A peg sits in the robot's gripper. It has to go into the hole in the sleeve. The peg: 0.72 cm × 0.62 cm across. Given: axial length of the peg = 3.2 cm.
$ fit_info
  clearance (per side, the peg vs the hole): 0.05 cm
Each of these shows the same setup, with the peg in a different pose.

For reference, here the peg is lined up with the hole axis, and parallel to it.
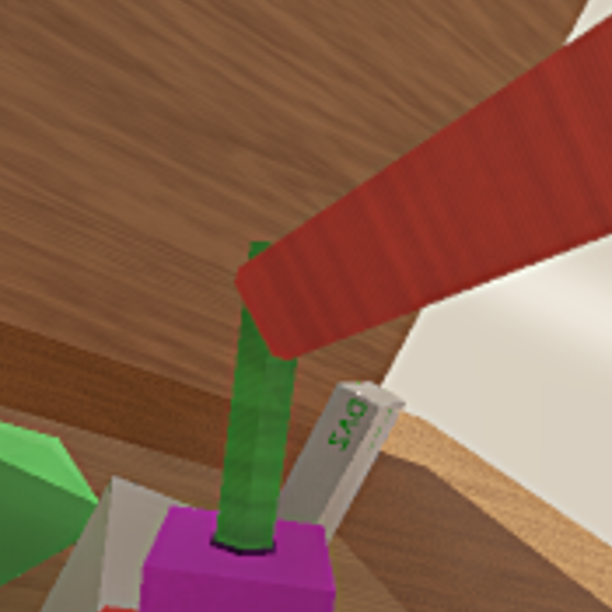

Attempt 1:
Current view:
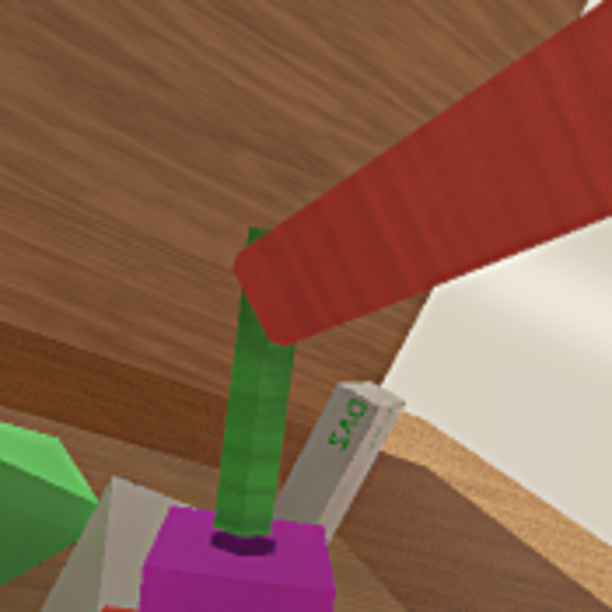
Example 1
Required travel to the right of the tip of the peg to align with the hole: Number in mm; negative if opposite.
0.4
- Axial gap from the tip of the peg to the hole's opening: 1.9 mm

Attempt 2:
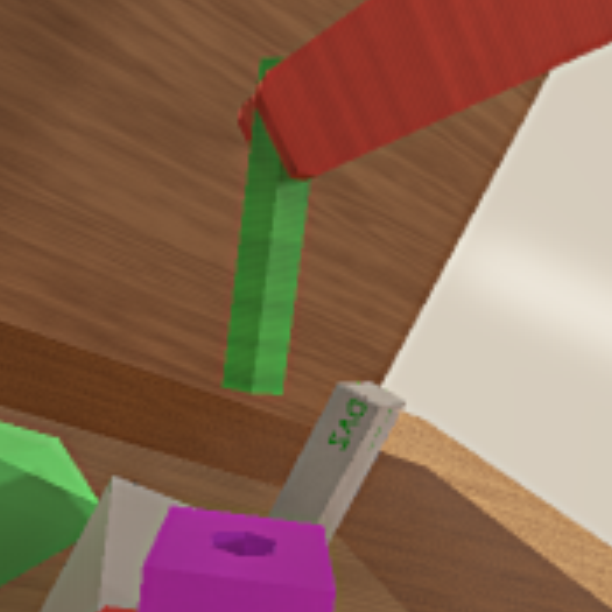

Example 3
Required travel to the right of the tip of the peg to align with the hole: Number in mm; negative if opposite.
1.1
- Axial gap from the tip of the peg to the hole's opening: 17.3 mm

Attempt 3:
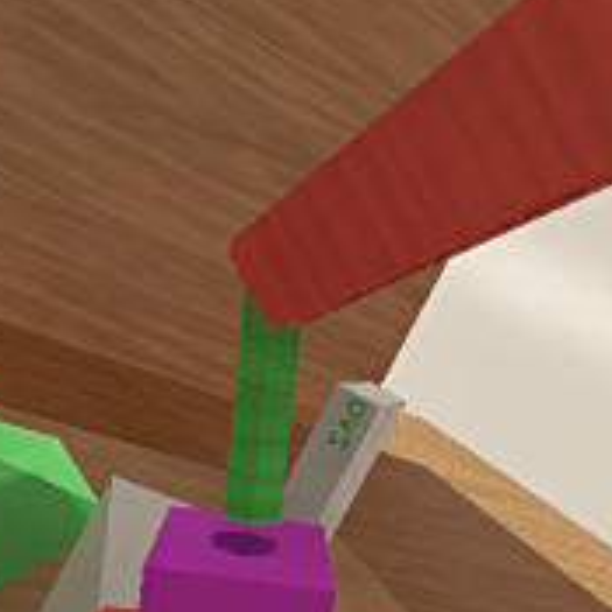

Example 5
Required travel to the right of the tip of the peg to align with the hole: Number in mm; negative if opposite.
-0.6
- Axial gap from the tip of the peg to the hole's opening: 2.9 mm

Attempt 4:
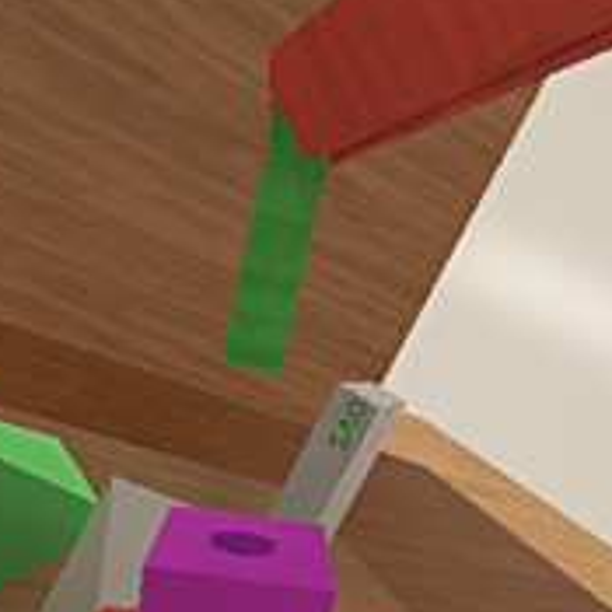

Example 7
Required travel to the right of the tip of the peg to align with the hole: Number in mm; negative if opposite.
1.6
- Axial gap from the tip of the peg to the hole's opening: 19.6 mm

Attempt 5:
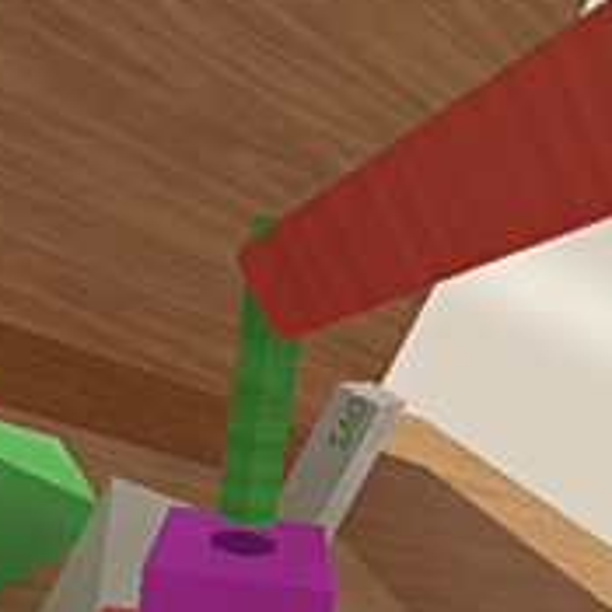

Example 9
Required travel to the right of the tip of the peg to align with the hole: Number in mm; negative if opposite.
0.1
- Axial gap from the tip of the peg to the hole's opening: 3.0 mm
